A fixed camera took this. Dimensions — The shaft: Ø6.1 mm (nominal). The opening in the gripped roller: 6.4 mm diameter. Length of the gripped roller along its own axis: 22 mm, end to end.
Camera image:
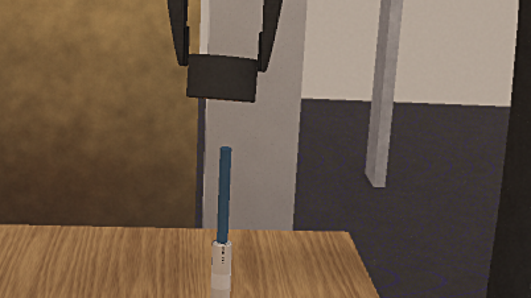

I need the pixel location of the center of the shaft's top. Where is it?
(225, 147)
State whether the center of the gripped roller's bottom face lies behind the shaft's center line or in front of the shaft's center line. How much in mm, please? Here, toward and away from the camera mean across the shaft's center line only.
Hard to tell from this view: somewhere between 1 mm behind and 13 mm behind. I'd look again from closer, or from another side.
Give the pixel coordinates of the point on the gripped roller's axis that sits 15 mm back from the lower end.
(222, 70)
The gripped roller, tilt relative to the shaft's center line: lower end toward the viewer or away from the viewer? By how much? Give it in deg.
13° toward
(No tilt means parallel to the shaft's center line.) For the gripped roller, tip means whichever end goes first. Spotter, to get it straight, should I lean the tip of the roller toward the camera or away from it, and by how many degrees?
Away from the camera, 13°
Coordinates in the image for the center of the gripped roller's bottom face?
(220, 99)
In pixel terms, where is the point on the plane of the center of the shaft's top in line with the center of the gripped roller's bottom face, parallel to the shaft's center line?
(219, 145)
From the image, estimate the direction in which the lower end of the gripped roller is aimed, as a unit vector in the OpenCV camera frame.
[-0.08, 0.99, 0.13]
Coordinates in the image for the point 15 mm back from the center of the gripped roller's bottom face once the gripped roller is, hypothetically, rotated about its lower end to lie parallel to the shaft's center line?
(221, 71)
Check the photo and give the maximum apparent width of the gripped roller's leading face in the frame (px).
69
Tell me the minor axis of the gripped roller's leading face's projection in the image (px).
1
